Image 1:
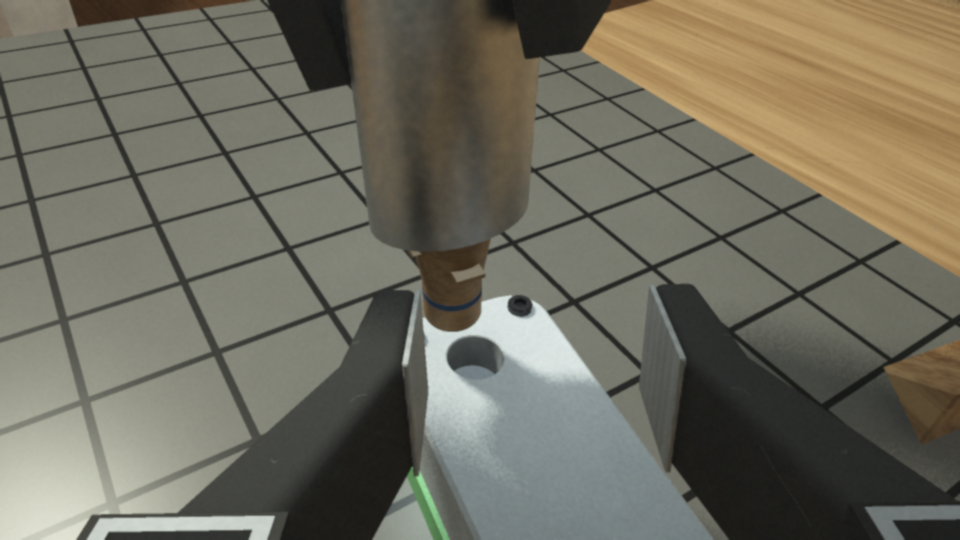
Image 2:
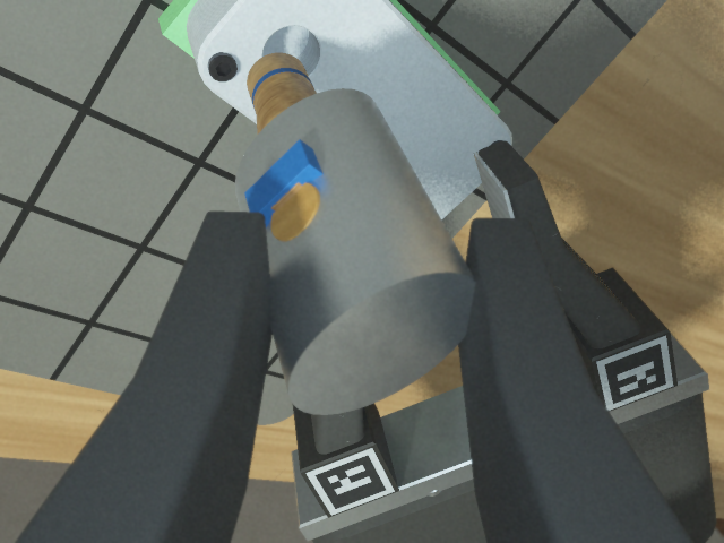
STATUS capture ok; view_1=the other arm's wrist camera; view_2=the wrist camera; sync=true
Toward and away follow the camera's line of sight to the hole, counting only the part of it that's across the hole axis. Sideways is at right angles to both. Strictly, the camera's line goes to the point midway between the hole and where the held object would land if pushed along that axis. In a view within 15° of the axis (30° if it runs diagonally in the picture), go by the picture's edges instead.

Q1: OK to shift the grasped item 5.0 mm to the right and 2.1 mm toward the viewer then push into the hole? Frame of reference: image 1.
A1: Not yet. Swing the grasped item's tail end 2.3° to the right and 2.7° away from the viewer, pivoting on its leading end. Then make that move, and guide it straight in.
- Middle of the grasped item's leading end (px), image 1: (452, 311)
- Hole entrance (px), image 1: (475, 356)
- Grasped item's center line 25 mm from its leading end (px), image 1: (450, 209)
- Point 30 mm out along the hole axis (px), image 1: (484, 239)
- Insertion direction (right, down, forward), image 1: [-0.05, 0.75, 0.66]
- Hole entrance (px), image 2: (292, 55)
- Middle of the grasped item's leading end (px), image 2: (276, 79)
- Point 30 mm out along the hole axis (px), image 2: (335, 132)
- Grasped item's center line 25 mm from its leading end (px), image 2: (307, 158)
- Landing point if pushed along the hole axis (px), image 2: (264, 56)
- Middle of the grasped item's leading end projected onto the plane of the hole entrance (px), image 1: (451, 347)
